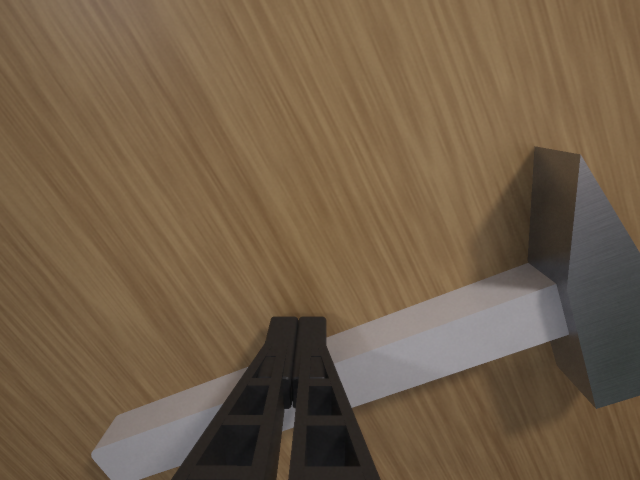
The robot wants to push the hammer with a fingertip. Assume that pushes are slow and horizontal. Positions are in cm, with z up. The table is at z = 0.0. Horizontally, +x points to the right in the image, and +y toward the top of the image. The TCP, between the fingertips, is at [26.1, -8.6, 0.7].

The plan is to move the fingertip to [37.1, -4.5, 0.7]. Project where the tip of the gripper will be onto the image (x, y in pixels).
[596, 236]

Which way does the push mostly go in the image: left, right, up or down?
right

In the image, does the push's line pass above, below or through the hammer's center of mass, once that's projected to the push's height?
Above it

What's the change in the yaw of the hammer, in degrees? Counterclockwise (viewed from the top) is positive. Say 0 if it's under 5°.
-27

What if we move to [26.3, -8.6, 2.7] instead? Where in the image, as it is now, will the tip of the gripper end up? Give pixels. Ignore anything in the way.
[303, 362]
